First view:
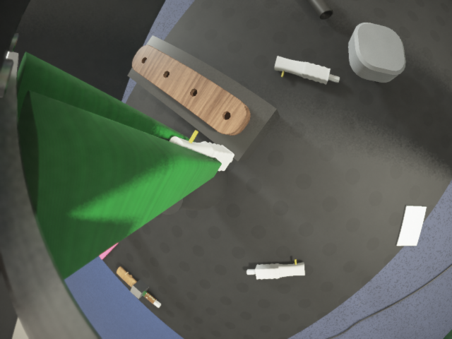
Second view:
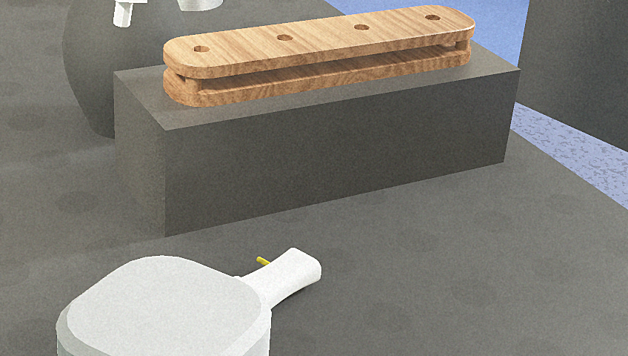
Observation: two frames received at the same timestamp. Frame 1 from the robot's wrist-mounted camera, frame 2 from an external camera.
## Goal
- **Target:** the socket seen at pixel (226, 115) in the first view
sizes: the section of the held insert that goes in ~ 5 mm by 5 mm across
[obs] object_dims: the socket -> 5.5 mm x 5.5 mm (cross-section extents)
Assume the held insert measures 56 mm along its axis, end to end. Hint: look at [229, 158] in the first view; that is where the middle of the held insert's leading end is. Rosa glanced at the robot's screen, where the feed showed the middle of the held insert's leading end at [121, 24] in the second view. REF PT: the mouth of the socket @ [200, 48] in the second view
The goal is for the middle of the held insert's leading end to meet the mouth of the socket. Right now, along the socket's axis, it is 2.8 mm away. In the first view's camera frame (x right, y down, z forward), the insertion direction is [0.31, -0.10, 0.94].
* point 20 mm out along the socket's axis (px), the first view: [215, 110]
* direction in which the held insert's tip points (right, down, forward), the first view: [0.43, 0.00, 0.90]
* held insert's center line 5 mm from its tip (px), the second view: [123, 10]
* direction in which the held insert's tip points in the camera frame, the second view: [-0.21, 0.89, 0.41]
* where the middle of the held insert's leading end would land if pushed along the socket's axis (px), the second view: [121, 32]
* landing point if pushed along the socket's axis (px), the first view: [230, 158]
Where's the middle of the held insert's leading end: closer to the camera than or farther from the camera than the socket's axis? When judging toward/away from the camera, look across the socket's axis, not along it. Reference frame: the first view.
closer
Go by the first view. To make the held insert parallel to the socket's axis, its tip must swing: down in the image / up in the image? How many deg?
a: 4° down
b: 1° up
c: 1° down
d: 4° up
d
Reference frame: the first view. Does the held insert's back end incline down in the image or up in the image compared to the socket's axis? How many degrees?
up, 4°
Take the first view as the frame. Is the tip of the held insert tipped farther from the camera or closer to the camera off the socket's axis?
closer
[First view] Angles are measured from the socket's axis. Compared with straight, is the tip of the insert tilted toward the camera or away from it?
The tip is tilted 8° toward the camera.
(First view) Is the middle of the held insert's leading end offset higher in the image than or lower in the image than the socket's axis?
lower
